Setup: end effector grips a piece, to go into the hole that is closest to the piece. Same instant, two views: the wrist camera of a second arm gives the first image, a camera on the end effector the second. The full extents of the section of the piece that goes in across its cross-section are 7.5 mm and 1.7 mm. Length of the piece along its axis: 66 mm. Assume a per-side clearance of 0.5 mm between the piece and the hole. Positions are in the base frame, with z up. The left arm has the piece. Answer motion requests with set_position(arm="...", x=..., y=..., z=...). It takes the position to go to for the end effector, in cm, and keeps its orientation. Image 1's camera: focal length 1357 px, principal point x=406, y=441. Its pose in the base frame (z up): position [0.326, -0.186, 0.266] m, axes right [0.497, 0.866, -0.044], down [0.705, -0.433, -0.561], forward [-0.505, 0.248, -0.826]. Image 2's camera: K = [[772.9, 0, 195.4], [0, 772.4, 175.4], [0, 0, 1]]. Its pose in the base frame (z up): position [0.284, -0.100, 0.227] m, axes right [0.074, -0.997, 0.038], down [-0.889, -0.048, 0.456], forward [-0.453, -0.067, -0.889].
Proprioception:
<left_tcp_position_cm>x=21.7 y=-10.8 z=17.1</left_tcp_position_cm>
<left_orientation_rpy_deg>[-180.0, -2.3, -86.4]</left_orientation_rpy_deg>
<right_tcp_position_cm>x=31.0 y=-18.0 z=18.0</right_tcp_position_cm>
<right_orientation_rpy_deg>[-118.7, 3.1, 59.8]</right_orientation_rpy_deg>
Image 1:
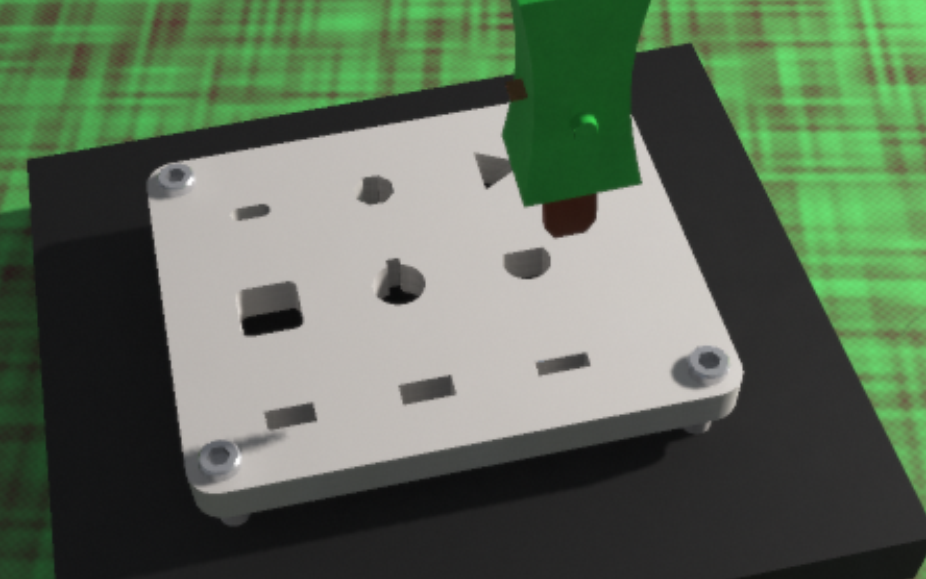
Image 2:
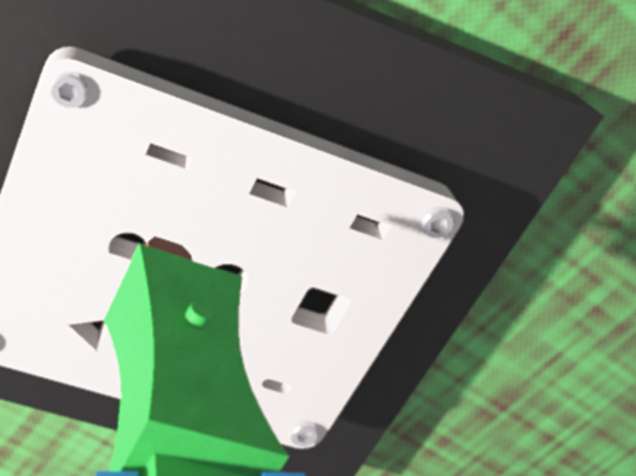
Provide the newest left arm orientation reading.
[-180.0, -2.3, -86.4]
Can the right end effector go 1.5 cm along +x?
set_position(arm="right", x=32.5, y=-18.0, z=18.0)
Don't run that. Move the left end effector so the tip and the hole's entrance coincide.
set_position(arm="left", x=21.8, y=-10.8, z=14.2)
